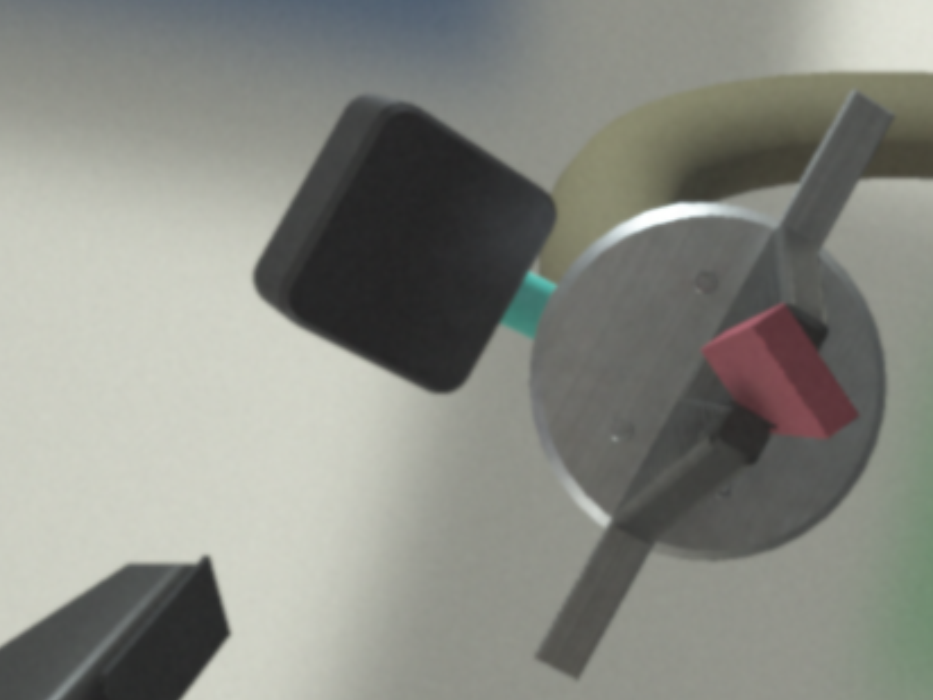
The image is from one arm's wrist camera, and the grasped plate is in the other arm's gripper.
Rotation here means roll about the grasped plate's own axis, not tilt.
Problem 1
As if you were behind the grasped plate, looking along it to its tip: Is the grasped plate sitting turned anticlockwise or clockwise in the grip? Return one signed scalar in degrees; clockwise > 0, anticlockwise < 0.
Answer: -25.8
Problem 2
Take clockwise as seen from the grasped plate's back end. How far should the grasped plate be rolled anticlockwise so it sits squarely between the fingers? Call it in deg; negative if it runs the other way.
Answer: -25.8
